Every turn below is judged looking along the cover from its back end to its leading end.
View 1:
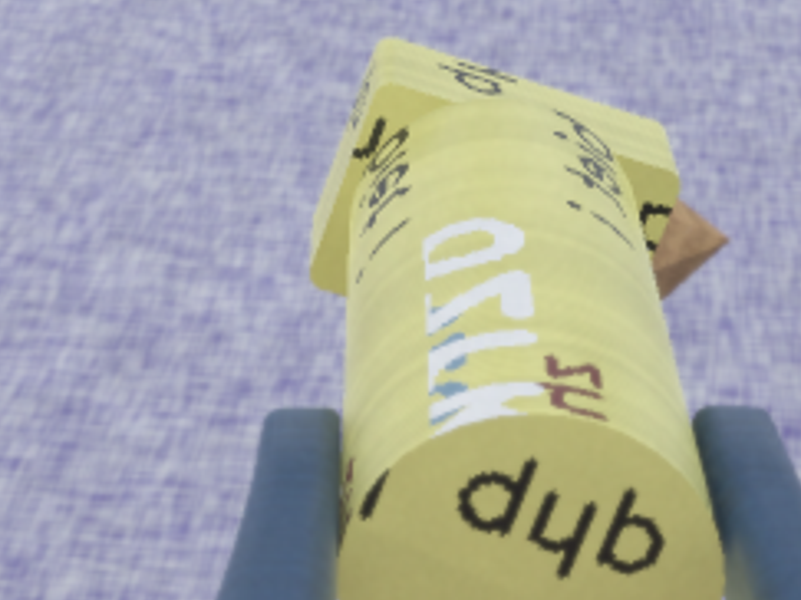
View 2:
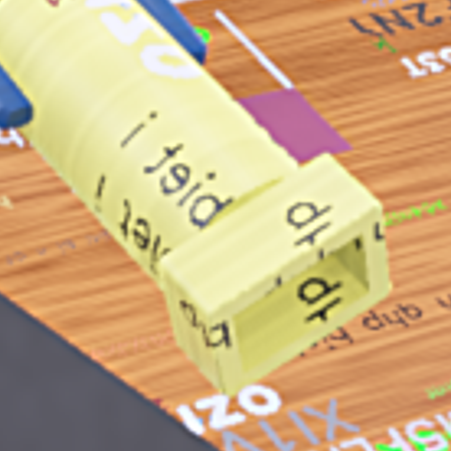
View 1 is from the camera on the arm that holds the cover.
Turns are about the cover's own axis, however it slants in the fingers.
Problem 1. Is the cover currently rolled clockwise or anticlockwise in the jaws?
clockwise
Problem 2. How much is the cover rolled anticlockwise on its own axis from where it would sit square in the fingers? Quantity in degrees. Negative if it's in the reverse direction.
-19
